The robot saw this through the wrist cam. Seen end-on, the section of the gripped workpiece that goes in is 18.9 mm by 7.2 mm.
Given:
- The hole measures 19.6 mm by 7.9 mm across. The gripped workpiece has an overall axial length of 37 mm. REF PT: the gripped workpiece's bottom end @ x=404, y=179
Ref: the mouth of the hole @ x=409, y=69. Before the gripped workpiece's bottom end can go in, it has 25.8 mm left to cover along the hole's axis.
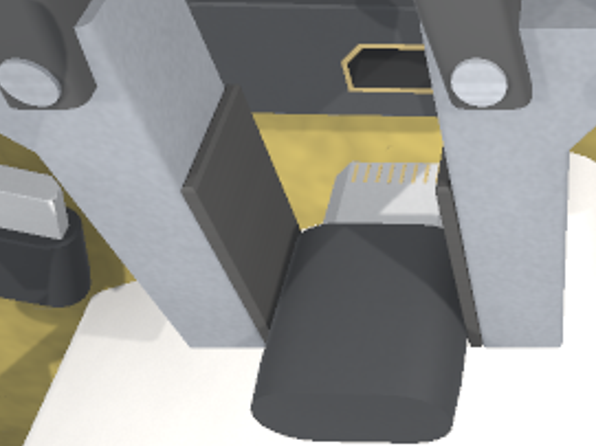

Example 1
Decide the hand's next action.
Tilt the gripped workpiece's rear end 2.5° closer to the camera, pivoting on its tip. Move the gripped workpiece 2.6 mm left and 2.3 mm farther from the camera. Then push it straight in.
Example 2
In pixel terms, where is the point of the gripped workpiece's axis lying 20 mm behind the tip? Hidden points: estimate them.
x=379, y=296
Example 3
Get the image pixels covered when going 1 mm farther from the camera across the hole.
4.9
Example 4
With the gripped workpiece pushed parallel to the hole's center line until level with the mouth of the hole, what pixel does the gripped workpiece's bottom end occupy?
x=428, y=62
